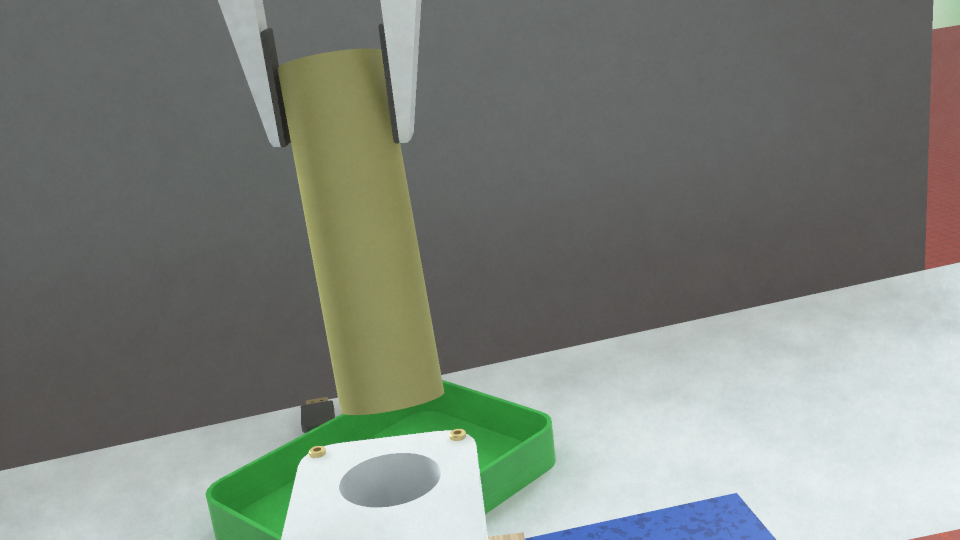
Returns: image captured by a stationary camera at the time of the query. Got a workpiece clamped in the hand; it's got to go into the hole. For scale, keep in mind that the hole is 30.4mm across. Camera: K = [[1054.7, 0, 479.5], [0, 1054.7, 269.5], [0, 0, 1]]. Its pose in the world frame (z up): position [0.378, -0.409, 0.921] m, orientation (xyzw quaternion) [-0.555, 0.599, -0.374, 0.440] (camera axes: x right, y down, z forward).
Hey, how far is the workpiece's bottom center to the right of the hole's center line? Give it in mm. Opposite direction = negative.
4
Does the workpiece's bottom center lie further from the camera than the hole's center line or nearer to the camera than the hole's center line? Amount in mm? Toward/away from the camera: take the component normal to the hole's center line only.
Nearer, 2 mm
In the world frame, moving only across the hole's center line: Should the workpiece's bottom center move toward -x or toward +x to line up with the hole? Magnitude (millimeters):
+x, 1 mm
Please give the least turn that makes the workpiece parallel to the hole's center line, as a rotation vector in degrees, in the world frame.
[4, -16, 0]
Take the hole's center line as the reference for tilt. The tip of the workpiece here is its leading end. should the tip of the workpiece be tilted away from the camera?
yes
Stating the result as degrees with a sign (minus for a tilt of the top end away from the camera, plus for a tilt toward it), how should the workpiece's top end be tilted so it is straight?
+16.1°
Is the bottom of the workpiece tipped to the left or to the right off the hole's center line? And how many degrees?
Right, 1.3°
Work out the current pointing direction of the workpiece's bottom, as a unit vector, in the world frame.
[-0.27, -0.07, -0.96]
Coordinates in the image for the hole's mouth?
(390, 478)
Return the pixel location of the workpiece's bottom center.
(392, 401)
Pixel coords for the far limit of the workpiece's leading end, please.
(391, 392)
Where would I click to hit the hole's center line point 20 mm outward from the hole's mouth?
(380, 418)
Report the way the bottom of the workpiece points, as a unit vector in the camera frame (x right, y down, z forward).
[0.17, 0.98, 0.06]
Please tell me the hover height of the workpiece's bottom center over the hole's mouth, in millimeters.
26 mm
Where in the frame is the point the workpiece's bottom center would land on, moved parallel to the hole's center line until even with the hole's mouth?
(404, 479)
